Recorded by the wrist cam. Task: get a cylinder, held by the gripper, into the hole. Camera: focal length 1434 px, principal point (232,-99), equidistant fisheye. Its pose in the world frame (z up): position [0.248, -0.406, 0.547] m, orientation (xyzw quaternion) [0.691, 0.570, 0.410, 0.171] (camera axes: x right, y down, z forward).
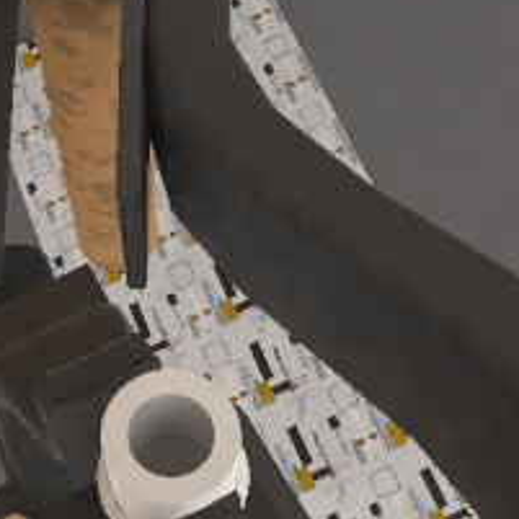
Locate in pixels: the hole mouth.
(170,435)
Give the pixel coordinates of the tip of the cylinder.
(118,238)
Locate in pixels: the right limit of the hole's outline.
(214,431)
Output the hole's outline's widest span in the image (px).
88 px
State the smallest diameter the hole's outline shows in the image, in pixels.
83 px
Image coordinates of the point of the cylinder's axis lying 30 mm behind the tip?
(94,72)
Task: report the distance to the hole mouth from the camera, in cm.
13.7 cm
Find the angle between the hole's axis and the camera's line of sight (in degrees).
13°
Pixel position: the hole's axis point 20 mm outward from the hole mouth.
(168,380)
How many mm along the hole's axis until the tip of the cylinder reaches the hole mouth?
Unclear when looking along the axis: roughly 13 to 27 mm. A side view would help.
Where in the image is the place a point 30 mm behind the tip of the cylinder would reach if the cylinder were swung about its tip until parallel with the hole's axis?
(98,75)
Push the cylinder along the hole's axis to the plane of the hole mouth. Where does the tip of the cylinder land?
(127,309)
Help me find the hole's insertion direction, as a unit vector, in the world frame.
[0.99, 0.00, -0.11]
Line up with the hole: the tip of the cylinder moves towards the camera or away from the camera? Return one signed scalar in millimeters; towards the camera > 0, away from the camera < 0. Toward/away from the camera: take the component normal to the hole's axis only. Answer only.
13
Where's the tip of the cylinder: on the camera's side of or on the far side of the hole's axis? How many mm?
Far side, 13 mm
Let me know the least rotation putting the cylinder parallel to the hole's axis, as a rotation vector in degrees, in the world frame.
[0, 1, 0]
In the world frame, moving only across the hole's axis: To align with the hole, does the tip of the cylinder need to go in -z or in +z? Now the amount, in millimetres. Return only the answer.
+z, 13 mm
